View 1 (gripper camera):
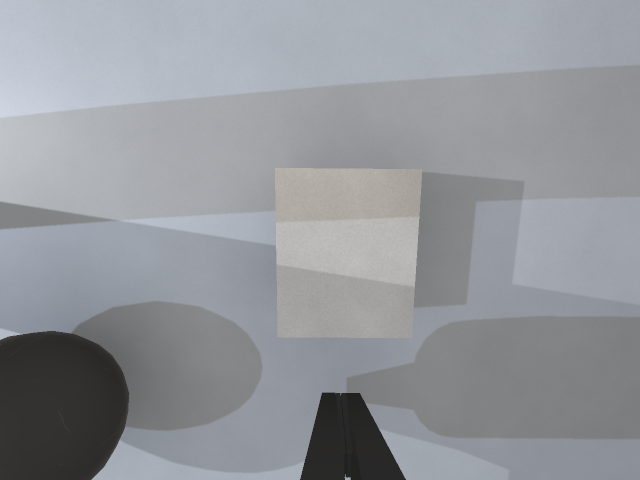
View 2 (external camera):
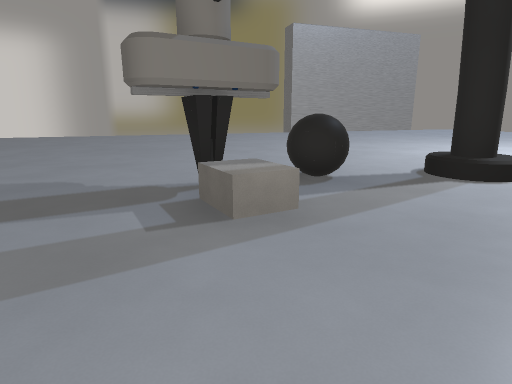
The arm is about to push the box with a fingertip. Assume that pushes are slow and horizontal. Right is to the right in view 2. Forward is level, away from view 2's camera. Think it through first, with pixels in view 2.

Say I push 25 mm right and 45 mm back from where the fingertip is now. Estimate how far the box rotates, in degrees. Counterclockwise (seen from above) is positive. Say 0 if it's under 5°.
Center of mass: (245, 184)
Path: (209, 175) to (233, 185)
The line of the push goes through the center of mass.
That leaves almost no lever to turn it.
Answer: 0
